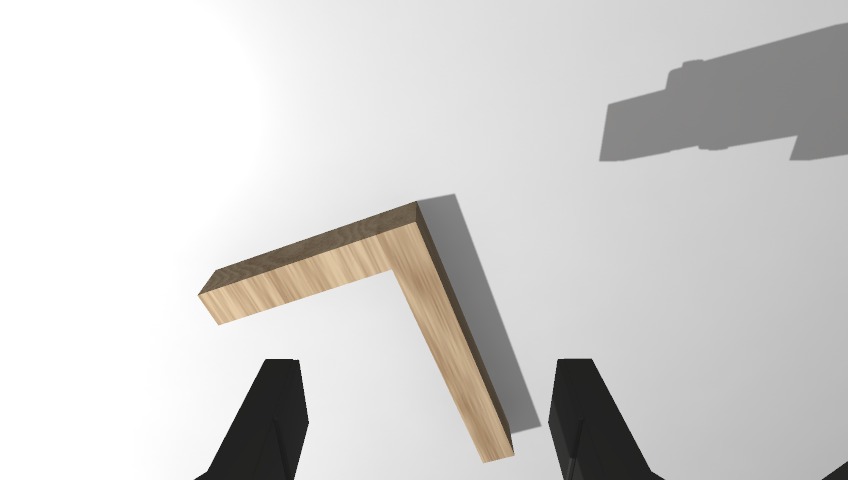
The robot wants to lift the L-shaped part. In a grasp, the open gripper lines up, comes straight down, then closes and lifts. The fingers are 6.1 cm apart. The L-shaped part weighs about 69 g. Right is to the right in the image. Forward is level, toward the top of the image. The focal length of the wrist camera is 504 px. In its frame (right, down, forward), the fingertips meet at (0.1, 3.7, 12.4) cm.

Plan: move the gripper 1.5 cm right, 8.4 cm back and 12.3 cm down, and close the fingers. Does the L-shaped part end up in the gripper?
Yes

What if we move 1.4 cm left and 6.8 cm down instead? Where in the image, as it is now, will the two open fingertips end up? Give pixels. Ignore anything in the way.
(307, 256) and (473, 255)

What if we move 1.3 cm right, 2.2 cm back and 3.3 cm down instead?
(373, 367) and (561, 367)

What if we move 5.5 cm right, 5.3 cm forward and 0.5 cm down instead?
(546, 183) and (843, 181)

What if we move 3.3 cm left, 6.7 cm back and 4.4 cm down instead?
(263, 436) and (421, 436)
